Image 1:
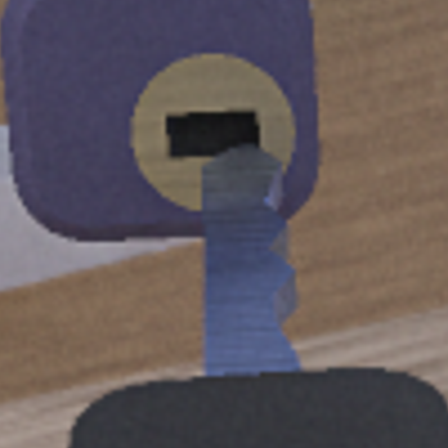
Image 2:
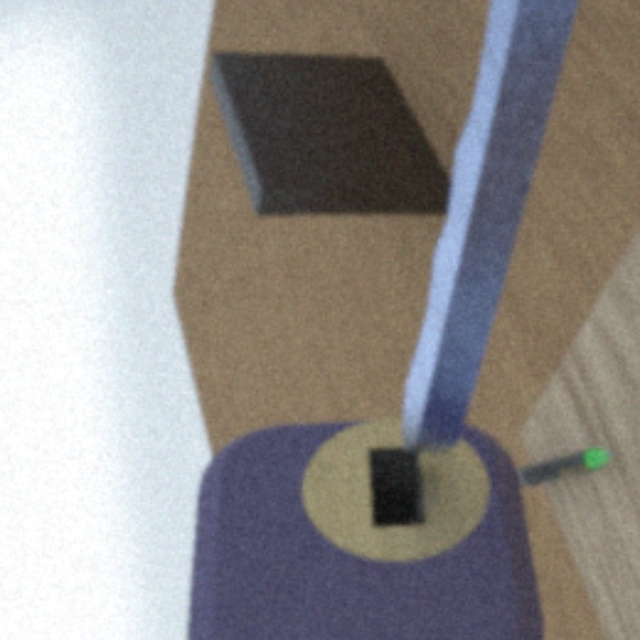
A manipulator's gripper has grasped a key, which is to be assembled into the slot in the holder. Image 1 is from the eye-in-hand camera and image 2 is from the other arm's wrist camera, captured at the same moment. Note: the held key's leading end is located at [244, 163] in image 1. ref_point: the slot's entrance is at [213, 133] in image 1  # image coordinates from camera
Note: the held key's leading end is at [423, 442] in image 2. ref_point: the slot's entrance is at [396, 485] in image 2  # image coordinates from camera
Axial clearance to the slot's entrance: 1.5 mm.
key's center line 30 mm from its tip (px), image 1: [257, 374]
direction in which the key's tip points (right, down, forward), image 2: [-0.10, 0.61, 0.79]
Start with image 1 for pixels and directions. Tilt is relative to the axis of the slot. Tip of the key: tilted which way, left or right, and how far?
2.3° to the left
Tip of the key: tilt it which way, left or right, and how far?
2.3° to the right
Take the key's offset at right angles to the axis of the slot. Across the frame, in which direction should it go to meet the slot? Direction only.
left
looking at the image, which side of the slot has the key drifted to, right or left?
right
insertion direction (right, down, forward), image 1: [0.07, -0.32, 0.95]
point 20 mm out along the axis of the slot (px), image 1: [203, 211]
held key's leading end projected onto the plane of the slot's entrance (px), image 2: [423, 458]
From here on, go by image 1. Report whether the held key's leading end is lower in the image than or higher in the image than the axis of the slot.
lower
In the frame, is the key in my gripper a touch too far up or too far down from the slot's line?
down
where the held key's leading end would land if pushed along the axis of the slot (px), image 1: [244, 157]
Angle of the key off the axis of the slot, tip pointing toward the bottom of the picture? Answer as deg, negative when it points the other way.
-9.2
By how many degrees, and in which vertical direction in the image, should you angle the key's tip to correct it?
9.2° down
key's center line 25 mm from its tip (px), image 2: [508, 91]
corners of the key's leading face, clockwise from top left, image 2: [402, 431], [441, 434], [444, 454], [404, 451]
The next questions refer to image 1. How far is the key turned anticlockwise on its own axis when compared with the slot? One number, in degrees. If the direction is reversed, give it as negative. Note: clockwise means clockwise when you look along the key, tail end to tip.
+0.4
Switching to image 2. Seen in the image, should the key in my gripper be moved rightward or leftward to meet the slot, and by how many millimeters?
Leftward, 1.8 mm
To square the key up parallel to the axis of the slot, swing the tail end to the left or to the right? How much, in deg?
left, 9.2°
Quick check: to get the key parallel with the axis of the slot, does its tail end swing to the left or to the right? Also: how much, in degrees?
left, 9.2°
